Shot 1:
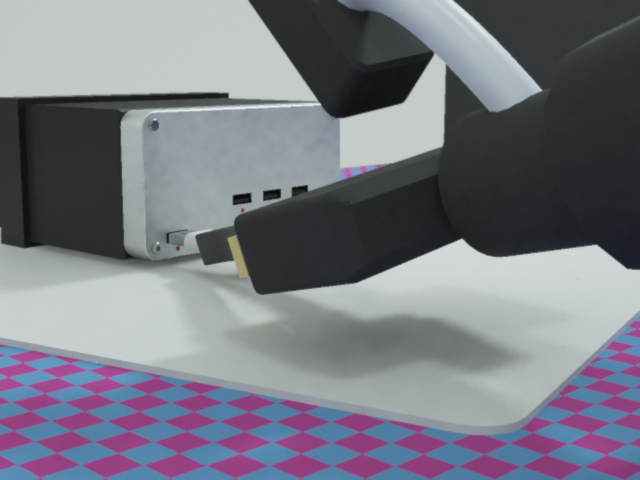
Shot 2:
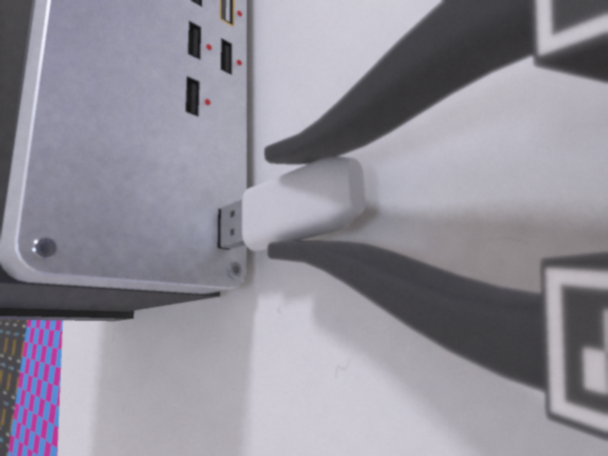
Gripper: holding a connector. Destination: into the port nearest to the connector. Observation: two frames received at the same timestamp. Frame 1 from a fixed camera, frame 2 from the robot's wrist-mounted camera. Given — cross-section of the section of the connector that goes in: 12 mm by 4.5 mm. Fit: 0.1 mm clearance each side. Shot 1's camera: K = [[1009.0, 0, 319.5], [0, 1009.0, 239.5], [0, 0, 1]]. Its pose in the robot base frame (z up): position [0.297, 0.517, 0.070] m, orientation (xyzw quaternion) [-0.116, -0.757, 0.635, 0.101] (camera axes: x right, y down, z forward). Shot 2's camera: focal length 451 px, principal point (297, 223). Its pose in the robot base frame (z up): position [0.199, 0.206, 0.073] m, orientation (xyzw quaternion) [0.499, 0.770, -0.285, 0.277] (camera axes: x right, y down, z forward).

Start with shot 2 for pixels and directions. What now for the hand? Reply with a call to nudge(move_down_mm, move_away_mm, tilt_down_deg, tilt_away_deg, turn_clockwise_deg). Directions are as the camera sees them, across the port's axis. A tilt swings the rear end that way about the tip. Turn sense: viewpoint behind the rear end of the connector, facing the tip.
nudge(0.0, 0.0, 0, 0, 0)
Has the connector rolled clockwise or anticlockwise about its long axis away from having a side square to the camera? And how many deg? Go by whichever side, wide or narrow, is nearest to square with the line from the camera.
24° clockwise
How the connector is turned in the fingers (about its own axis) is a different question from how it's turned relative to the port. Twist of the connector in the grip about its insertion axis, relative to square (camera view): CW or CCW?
CW
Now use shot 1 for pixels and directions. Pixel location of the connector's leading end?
(179, 236)
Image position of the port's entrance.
(177, 236)
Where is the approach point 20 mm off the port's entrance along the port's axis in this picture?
(210, 241)
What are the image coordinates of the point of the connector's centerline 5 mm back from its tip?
(187, 238)
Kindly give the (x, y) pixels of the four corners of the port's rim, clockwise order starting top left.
(166, 232), (187, 229), (188, 240), (166, 243)
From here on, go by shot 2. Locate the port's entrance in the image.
(224, 229)
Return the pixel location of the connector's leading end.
(226, 228)
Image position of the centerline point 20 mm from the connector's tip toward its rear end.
(272, 213)
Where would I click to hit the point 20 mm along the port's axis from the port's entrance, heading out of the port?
(268, 214)
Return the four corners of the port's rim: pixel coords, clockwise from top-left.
(217, 207), (230, 210), (230, 250), (217, 248)
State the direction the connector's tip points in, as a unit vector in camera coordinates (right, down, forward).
[-0.71, 0.21, 0.68]
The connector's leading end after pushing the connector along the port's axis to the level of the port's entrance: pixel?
(224, 229)
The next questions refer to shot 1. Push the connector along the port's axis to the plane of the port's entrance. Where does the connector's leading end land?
(177, 236)
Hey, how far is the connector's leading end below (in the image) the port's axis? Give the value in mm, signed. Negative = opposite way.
0
